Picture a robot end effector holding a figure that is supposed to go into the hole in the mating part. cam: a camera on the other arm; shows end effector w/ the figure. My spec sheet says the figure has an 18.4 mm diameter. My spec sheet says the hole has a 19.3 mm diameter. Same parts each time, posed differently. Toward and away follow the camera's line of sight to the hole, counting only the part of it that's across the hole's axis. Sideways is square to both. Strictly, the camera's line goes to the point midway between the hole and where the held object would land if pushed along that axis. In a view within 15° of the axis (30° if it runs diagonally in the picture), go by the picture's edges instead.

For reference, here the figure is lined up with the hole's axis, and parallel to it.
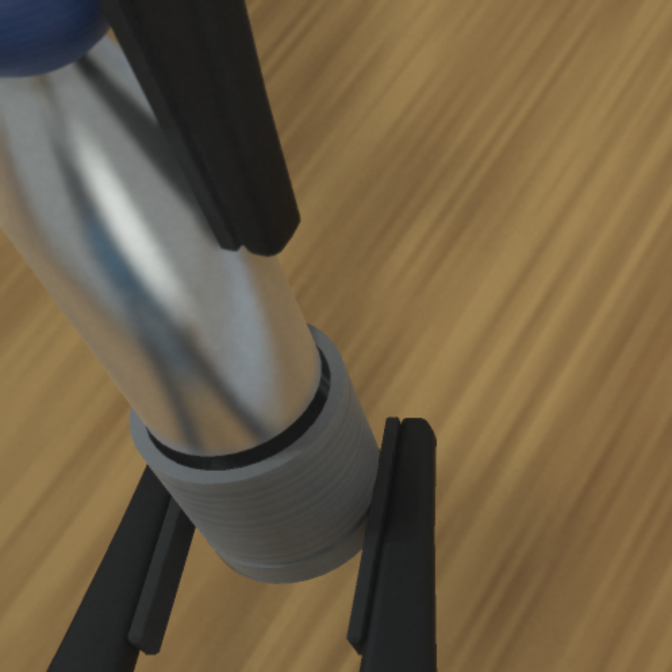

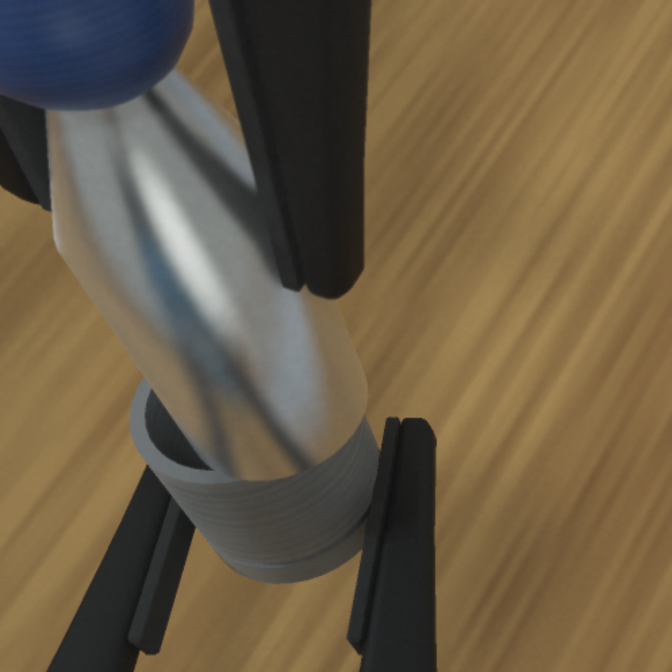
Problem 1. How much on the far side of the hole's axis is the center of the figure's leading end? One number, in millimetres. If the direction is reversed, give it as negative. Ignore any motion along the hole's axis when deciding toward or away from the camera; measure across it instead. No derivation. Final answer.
-4.7
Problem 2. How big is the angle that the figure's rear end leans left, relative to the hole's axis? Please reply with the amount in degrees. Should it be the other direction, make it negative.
0
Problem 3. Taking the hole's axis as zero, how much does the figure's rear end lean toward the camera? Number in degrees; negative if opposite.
0
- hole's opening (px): (239, 393)

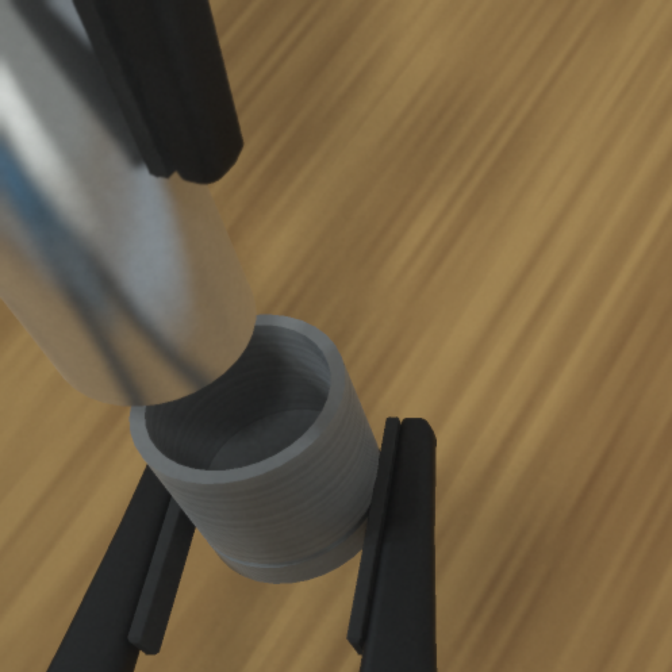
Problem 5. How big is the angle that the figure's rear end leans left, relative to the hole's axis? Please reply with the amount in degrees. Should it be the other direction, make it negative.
-1
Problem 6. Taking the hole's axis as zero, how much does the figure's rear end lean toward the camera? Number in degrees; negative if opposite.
7
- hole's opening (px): (239, 393)

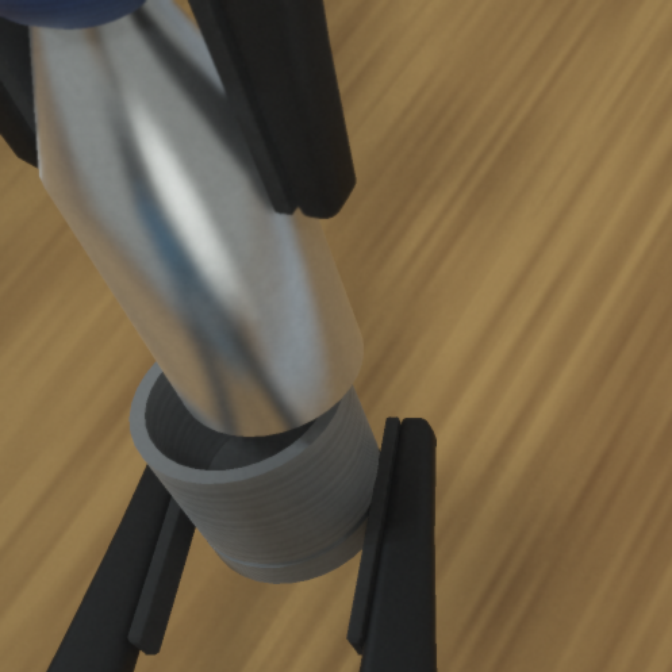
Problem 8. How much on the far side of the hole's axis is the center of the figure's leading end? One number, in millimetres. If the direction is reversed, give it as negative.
-3.0
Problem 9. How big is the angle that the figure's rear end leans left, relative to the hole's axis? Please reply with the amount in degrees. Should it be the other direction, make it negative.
0
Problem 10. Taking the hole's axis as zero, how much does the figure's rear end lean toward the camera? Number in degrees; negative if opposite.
-1
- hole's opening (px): (239, 393)

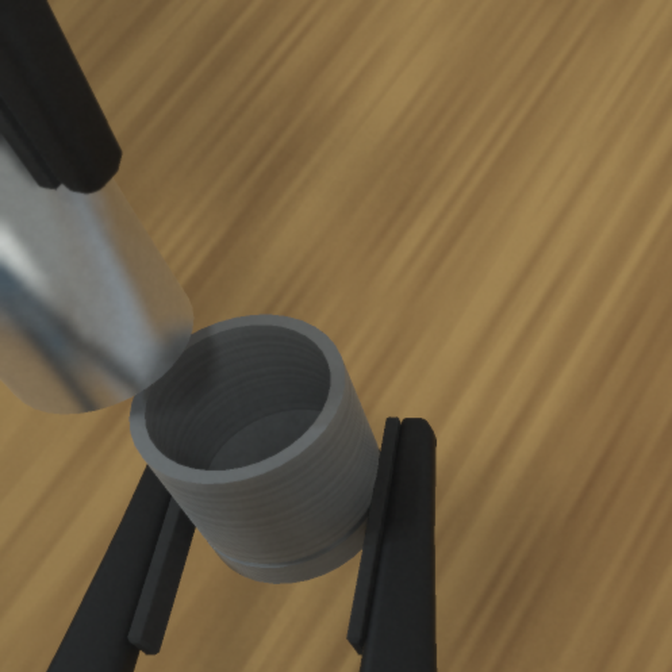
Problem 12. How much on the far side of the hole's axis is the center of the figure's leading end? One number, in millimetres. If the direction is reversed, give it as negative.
8.5
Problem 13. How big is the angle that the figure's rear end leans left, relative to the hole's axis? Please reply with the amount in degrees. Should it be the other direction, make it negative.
2
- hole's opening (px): (239, 393)

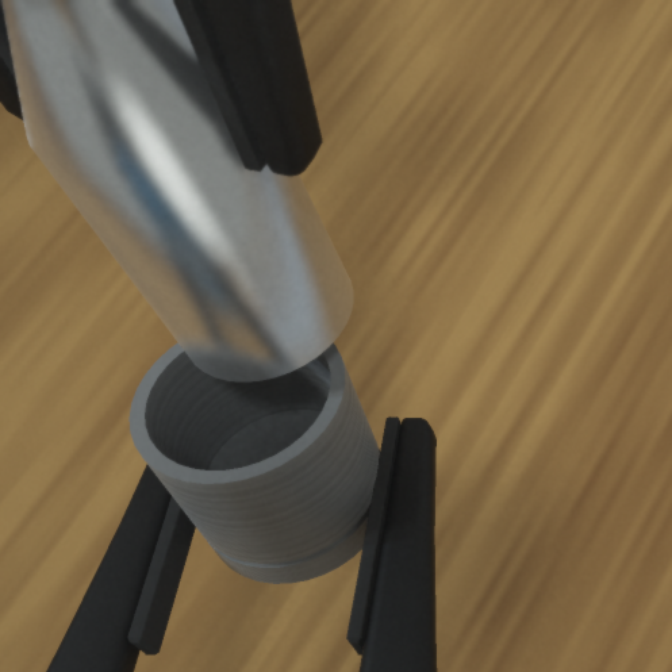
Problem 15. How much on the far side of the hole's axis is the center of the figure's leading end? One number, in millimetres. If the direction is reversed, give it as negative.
4.7
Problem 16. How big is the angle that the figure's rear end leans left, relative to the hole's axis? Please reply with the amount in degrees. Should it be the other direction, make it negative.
4
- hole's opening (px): (239, 393)

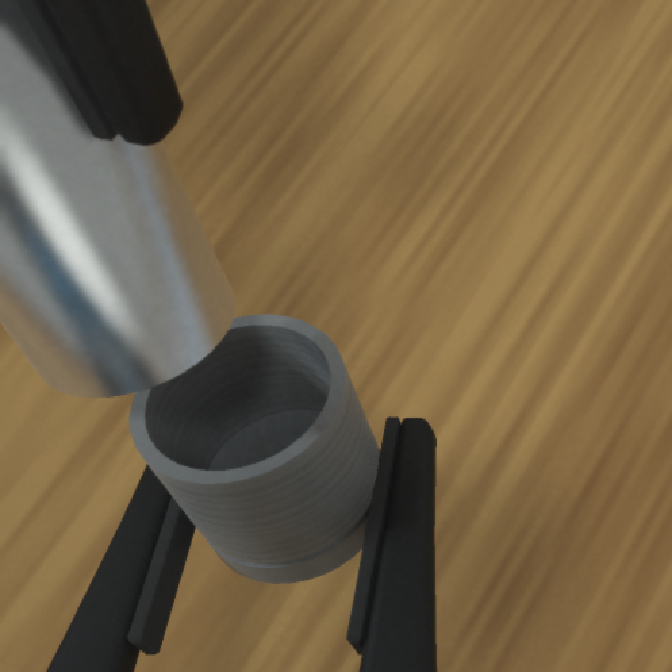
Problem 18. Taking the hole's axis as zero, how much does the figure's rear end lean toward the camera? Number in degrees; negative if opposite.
-6
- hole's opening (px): (239, 393)

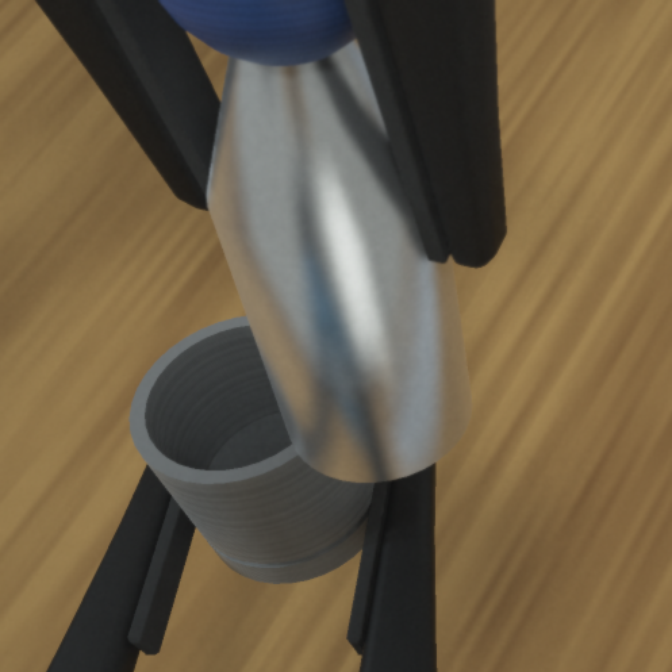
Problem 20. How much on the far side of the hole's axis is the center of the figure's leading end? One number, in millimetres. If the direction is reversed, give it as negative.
-11.9
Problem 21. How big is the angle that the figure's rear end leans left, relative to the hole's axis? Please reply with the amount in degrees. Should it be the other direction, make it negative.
-5
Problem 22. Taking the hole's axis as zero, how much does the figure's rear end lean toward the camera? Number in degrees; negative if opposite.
-4
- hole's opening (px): (239, 393)
